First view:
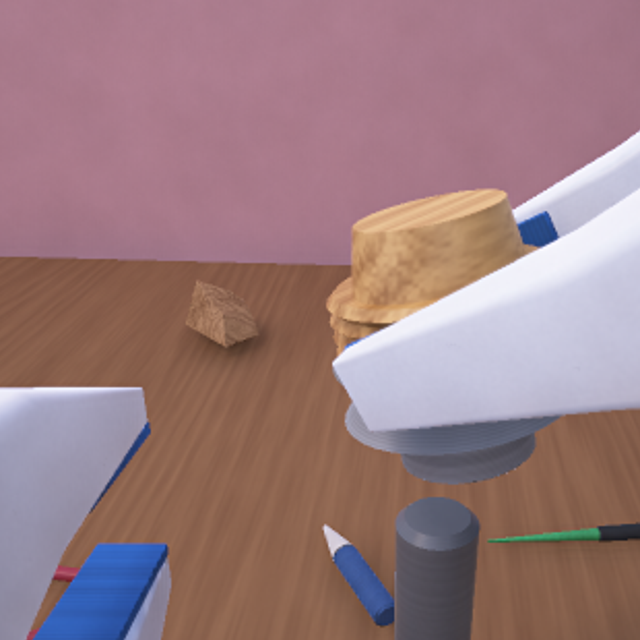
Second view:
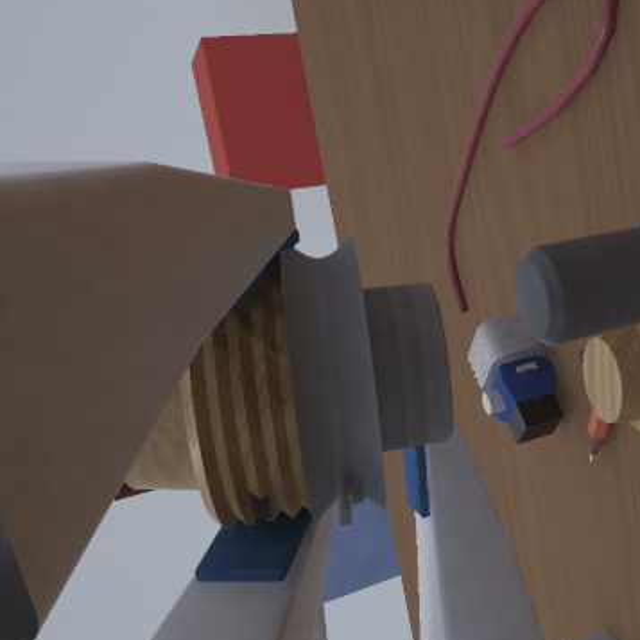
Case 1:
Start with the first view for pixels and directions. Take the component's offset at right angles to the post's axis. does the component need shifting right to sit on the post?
no
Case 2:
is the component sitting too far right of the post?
yes
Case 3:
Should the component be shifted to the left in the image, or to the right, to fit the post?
It should be shifted to the left.
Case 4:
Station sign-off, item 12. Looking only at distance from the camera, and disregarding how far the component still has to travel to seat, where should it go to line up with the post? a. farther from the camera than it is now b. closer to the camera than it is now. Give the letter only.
a
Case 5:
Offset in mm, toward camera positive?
5.5 mm
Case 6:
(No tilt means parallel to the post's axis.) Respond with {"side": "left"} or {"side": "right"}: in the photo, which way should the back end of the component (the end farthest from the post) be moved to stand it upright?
{"side": "right"}
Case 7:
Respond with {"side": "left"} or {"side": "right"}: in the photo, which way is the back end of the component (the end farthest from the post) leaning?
{"side": "left"}
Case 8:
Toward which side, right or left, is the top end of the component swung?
left
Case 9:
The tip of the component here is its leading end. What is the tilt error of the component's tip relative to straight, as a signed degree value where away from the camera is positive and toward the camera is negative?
-4°
